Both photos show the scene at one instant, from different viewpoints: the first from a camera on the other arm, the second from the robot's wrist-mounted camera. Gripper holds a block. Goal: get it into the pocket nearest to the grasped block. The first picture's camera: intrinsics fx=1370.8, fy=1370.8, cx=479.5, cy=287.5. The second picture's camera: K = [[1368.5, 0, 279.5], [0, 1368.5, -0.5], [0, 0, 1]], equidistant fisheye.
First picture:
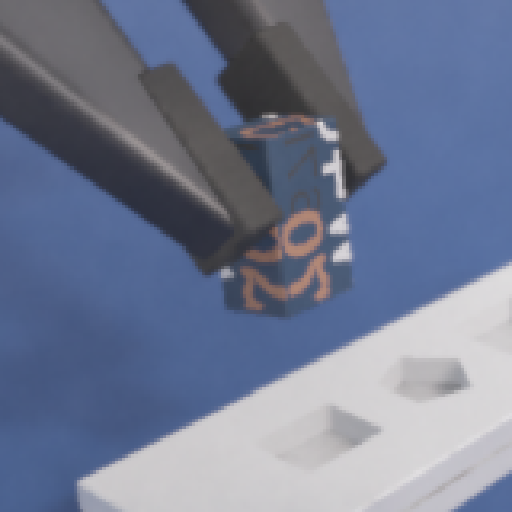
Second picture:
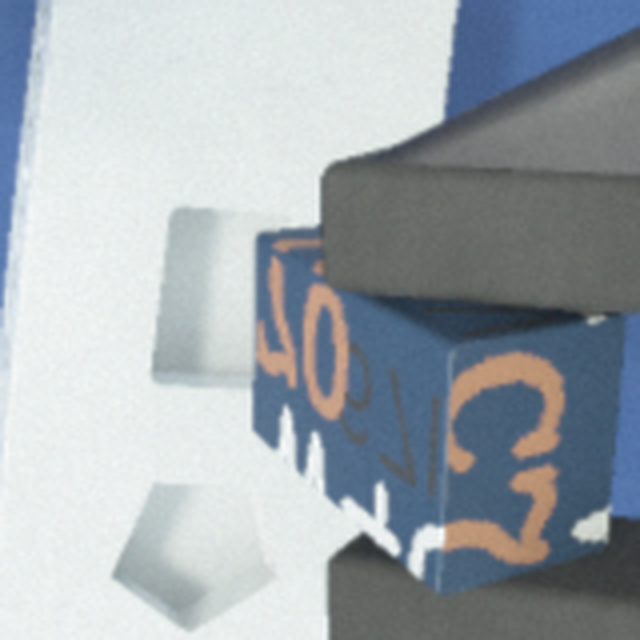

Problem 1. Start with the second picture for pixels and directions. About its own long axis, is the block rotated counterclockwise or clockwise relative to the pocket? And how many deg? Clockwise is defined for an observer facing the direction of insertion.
counterclockwise, 9 degrees
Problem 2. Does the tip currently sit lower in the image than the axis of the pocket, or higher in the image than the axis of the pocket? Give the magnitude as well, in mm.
higher, 4 mm
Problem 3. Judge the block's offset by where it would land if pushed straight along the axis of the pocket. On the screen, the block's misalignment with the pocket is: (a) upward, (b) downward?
(a) upward
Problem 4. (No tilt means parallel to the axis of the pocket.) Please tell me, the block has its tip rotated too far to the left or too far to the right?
Too far to the left.
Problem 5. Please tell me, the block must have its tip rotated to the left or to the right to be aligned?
To the right.
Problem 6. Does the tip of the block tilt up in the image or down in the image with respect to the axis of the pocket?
up
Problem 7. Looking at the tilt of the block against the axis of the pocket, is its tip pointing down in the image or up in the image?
up
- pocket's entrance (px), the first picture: x=318, y=436
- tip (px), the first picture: x=290, y=298
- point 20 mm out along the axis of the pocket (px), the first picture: x=311, y=316
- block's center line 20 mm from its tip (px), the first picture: x=273, y=158
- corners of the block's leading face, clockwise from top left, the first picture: x=223, y=310, x=292, y=279, x=355, y=287, x=288, y=319
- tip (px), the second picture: x=329, y=325
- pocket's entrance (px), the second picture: x=230, y=301
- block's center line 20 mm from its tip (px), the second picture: x=490, y=429
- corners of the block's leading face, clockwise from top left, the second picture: x=253, y=231, x=405, y=213, x=398, y=410, x=251, y=437
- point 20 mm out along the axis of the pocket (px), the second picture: x=304, y=361
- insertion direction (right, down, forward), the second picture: [-0.30, -0.01, 0.95]
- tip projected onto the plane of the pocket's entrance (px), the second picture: x=234, y=259
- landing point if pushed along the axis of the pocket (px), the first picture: x=301, y=447
